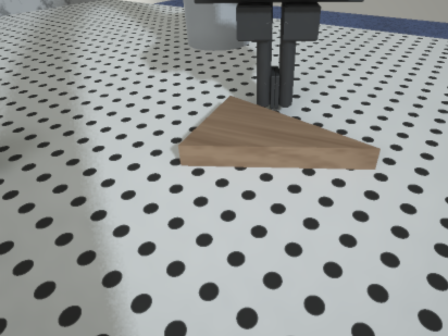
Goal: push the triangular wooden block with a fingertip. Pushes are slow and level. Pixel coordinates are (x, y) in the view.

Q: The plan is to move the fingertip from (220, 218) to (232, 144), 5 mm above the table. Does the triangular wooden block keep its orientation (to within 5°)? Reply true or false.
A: false
